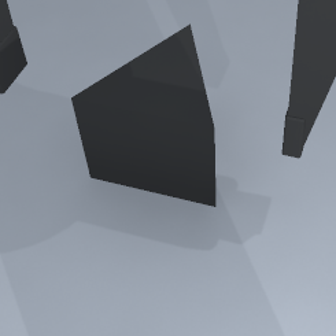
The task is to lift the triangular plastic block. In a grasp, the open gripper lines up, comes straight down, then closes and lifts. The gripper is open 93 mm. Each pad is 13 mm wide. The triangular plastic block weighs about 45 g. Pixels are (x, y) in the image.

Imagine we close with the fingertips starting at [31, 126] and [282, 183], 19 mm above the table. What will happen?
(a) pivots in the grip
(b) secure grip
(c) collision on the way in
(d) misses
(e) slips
b
